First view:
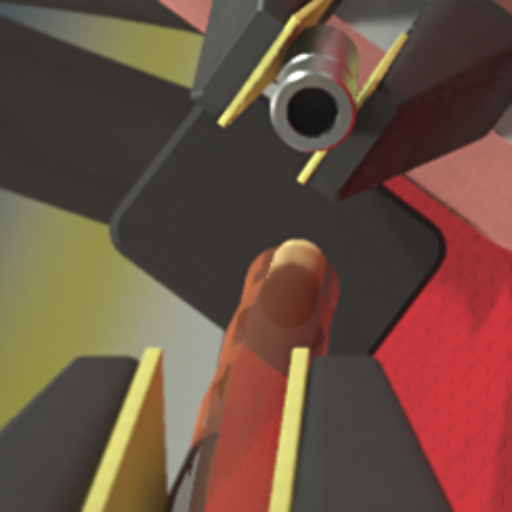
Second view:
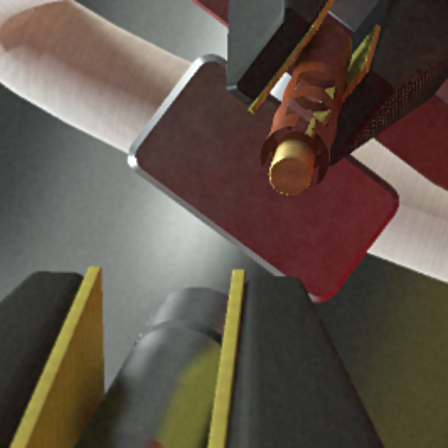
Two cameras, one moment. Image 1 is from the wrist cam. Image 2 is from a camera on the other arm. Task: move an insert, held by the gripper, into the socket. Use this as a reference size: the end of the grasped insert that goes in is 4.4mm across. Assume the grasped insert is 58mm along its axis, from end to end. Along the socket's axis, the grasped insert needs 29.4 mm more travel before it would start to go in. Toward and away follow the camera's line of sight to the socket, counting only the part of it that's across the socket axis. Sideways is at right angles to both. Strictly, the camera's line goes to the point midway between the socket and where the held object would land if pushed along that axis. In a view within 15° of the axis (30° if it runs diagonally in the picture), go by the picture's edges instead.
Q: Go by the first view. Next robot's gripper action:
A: Tilt the insert's tail end 2.5 degrees right, pivoting on its tip. Shift the insert 0.9 mm left and 5.0 mm toward the camera. Then slide it straight in.

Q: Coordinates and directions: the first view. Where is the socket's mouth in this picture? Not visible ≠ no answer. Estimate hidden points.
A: x=312, y=112

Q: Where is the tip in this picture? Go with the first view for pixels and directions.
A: x=299, y=263

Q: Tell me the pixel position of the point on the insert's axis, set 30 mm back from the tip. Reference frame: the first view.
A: x=253, y=431

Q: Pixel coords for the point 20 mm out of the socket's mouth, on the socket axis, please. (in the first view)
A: x=302, y=172

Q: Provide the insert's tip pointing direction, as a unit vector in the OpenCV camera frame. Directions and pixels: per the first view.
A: [0.02, -0.29, 0.96]

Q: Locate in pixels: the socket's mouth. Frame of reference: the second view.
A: x=202, y=334

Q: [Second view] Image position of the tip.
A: x=289, y=176

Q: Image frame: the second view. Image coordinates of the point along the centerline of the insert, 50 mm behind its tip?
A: x=325, y=58

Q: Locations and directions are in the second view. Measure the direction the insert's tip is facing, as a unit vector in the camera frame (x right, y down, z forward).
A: [-0.09, 0.29, -0.95]

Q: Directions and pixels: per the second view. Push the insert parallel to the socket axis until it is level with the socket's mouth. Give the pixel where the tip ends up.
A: x=239, y=291

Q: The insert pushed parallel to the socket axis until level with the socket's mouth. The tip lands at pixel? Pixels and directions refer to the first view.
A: x=314, y=159

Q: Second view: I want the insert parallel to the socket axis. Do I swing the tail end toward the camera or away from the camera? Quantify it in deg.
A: Away, 0.5 degrees

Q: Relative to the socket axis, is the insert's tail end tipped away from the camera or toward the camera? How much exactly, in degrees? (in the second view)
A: Toward, 0.5 degrees
